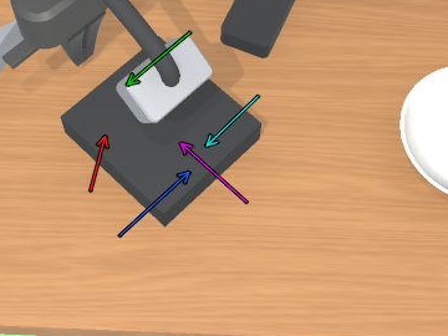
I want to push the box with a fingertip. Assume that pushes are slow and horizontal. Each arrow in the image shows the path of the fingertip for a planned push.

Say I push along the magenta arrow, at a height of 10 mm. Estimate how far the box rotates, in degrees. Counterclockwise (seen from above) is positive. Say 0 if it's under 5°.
0
